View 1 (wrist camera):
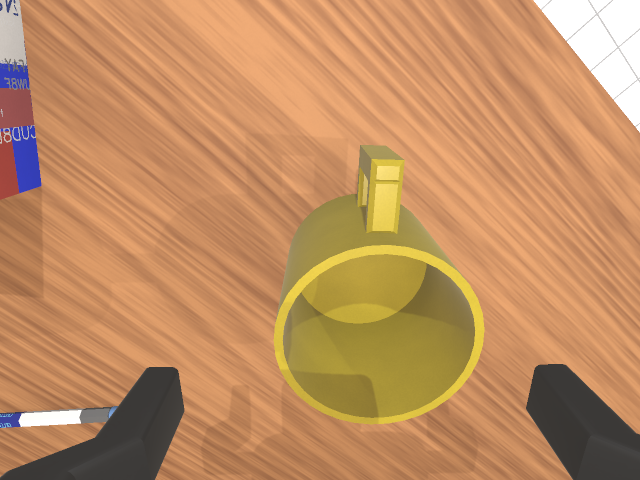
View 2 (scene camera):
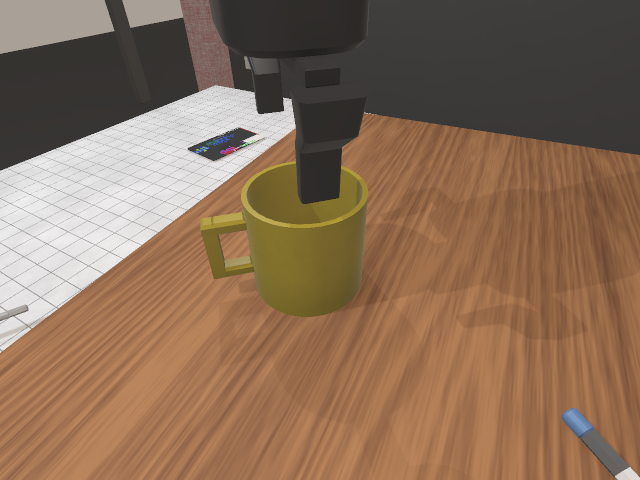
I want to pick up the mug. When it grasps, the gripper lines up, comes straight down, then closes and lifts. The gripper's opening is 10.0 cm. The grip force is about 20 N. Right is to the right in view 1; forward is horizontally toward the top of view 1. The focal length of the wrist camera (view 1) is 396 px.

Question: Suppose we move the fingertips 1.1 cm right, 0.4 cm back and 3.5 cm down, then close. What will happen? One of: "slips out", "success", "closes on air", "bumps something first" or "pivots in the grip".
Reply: closes on air

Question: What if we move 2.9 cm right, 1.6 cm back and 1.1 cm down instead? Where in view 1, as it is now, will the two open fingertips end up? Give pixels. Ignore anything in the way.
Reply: (286, 406) and (592, 404)

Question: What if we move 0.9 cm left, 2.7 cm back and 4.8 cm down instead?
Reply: (204, 362) and (441, 361)

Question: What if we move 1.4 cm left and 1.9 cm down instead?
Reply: (159, 350) and (460, 348)

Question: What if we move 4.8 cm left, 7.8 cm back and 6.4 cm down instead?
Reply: (146, 426) and (343, 425)

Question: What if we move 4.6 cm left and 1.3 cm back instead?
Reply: (32, 428) and (367, 425)

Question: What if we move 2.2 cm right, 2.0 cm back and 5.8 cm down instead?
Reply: (279, 334) and (506, 332)
